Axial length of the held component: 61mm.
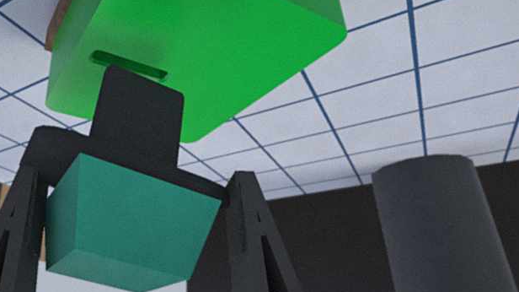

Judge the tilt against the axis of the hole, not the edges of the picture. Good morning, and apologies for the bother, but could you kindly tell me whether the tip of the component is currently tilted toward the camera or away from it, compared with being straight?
Away
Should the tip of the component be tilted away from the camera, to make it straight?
No
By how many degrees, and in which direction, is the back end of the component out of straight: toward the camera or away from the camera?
6°, toward the camera
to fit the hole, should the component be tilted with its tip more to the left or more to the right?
left
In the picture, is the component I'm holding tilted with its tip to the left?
No
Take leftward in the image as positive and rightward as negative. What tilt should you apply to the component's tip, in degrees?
7°
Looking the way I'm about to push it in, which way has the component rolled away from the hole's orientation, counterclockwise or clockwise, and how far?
Counterclockwise, 2°.
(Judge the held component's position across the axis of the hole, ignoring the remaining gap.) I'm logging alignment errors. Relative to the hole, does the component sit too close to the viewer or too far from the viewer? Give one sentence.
It sits too close to the viewer.
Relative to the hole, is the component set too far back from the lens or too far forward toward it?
Too far forward toward the lens, 9 mm.
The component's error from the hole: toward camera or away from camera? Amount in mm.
Toward camera, 9 mm.
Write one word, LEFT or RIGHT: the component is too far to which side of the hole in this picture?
RIGHT
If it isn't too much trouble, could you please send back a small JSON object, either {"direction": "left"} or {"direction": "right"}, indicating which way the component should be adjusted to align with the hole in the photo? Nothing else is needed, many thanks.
{"direction": "left"}
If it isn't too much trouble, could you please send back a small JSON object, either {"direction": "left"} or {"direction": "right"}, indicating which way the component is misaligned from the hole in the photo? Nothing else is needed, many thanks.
{"direction": "right"}
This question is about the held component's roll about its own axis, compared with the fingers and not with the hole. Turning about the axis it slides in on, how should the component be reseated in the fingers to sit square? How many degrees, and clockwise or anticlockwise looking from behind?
24 degrees anticlockwise
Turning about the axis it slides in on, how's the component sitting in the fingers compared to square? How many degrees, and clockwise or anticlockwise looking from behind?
24 degrees clockwise
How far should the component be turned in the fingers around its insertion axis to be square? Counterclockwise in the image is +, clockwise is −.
24°
